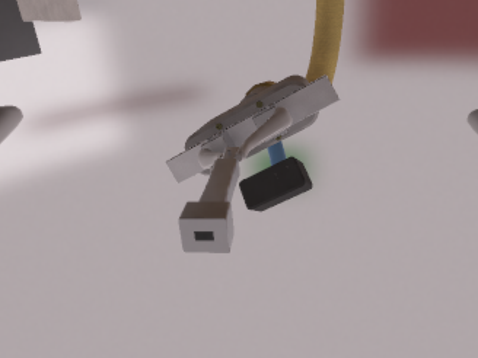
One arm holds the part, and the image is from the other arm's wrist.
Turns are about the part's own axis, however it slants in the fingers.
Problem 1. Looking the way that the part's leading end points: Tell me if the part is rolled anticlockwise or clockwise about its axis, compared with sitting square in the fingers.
Anticlockwise
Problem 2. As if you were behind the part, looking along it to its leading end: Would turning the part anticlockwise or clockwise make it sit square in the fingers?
Clockwise
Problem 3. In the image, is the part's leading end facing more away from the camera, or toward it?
Toward
